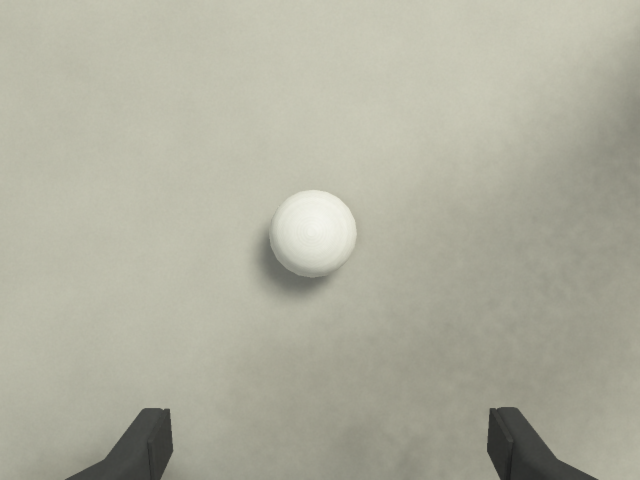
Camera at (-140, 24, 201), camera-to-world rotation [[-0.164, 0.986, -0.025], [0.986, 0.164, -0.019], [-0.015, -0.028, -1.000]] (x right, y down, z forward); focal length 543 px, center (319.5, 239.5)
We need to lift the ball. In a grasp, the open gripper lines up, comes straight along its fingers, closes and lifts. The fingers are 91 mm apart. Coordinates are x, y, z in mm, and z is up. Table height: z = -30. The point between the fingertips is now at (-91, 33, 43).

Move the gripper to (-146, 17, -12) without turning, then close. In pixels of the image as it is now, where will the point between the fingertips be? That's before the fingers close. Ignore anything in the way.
(311, 237)

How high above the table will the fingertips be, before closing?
18 mm

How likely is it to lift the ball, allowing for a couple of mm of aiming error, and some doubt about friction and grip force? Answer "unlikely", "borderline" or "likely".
likely

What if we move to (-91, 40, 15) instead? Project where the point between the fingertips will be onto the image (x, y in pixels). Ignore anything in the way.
(349, 406)

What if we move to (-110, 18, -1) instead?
(297, 333)

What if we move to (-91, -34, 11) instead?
(140, 367)
